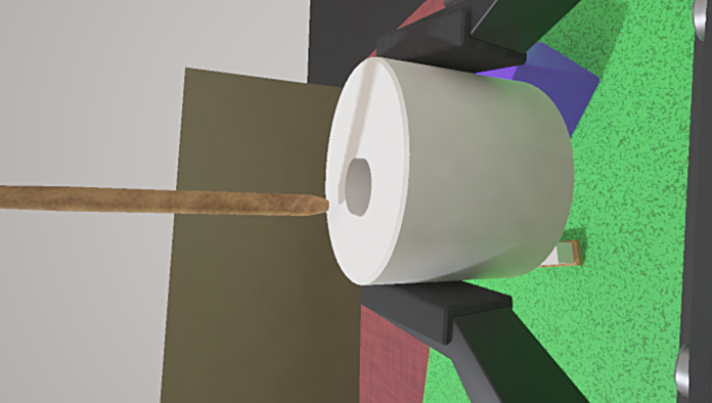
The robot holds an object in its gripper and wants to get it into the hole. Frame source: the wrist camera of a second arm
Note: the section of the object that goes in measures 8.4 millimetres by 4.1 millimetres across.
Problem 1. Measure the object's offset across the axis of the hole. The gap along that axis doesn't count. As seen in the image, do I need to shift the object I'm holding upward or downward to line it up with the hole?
upward
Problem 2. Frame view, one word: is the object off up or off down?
down
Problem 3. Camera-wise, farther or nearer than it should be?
Farther
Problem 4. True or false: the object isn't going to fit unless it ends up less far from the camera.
True
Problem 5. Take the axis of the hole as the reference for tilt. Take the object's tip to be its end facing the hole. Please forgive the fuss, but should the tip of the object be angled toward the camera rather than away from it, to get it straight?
No
